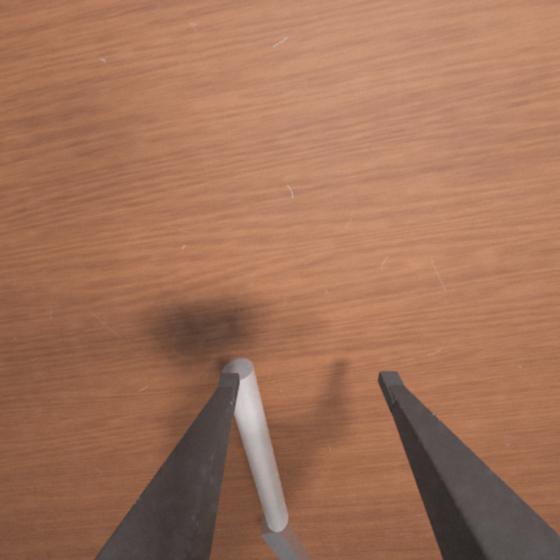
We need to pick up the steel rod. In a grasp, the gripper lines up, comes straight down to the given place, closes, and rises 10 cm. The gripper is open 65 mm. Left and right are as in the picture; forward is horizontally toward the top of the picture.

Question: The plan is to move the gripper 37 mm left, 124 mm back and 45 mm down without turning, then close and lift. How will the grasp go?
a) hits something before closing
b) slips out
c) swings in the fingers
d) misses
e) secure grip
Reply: e

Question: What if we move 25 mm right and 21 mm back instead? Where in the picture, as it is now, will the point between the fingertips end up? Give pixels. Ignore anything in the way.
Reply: (355, 408)

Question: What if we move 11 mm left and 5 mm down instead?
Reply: (284, 369)
